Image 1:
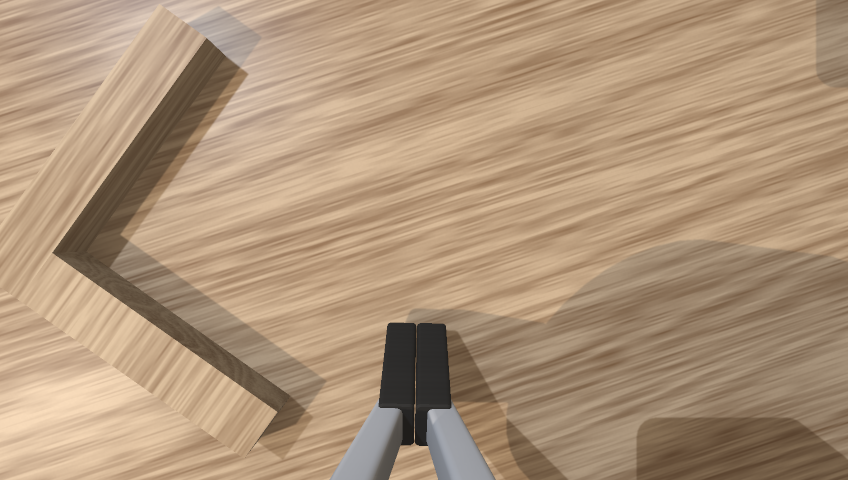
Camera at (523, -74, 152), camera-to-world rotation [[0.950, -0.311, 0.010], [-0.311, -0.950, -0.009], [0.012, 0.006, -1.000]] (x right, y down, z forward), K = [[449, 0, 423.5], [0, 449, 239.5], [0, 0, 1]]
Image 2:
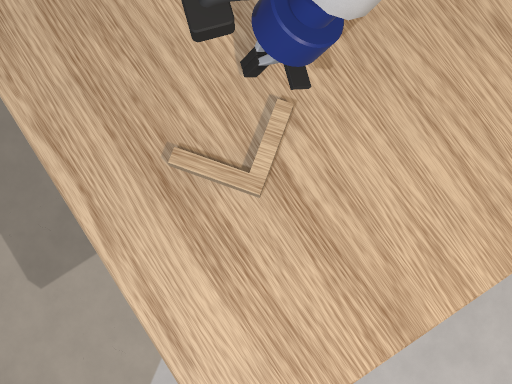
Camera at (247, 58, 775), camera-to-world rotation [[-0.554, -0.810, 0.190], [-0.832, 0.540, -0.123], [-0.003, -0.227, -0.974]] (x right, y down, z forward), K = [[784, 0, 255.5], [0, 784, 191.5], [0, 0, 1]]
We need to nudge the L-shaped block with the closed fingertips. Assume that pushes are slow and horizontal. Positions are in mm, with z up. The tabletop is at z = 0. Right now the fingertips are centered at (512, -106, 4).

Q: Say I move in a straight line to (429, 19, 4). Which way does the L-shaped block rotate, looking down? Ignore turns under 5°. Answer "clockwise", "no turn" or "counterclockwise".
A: counterclockwise

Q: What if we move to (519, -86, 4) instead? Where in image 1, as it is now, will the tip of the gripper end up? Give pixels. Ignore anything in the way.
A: (418, 276)
